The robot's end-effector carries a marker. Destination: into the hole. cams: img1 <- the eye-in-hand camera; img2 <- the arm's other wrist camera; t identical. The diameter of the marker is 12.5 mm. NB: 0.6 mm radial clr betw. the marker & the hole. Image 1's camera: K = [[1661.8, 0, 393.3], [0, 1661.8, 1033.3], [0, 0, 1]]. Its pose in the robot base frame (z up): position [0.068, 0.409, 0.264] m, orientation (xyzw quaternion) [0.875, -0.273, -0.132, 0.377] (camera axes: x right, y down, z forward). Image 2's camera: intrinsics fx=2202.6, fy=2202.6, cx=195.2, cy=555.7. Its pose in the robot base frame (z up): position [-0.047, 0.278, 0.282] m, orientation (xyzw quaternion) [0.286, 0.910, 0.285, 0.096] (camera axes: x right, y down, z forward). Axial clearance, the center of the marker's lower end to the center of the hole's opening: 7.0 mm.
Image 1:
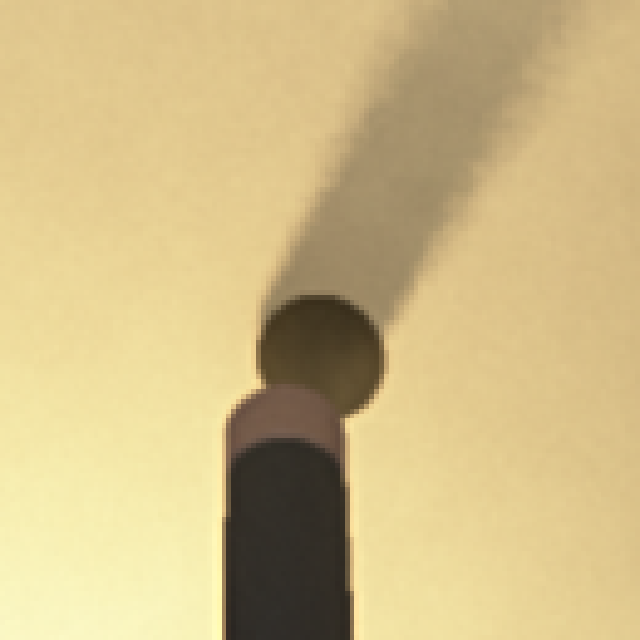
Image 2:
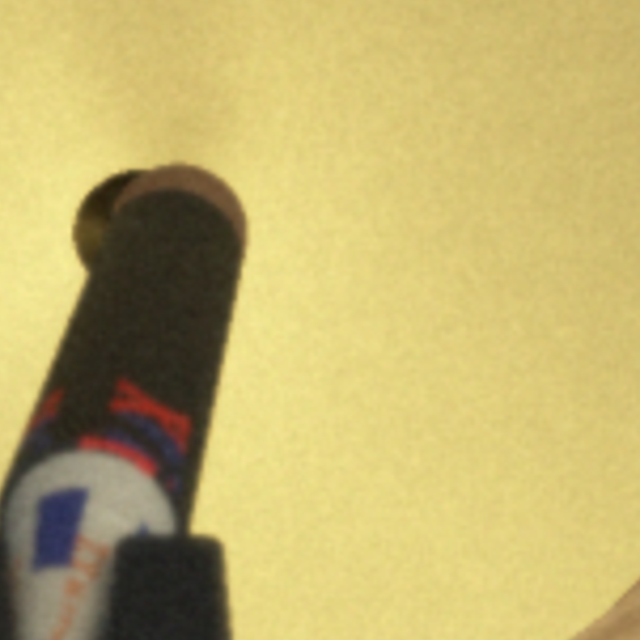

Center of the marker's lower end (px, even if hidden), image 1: (285, 431)
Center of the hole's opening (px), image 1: (320, 360)
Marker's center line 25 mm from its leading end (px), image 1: (287, 599)
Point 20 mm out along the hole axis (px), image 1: (309, 455)
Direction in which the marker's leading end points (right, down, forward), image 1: [-0.05, -0.84, 0.55]
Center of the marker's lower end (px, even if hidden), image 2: (180, 228)
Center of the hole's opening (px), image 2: (145, 235)
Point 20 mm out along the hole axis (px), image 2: (138, 340)
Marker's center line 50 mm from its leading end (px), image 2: (118, 436)
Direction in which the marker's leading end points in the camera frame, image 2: [0.08, -0.42, 0.90]
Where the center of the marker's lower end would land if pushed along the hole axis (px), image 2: (181, 194)
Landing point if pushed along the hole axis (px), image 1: (289, 399)
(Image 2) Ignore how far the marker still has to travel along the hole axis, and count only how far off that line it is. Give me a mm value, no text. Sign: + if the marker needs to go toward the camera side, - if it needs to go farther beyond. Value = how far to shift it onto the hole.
-4.4
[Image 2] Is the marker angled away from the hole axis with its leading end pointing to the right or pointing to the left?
Right
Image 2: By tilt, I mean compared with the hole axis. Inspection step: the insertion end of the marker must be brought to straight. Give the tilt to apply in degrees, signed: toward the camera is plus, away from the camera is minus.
10°
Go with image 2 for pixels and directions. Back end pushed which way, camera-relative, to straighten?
Away from the camera.
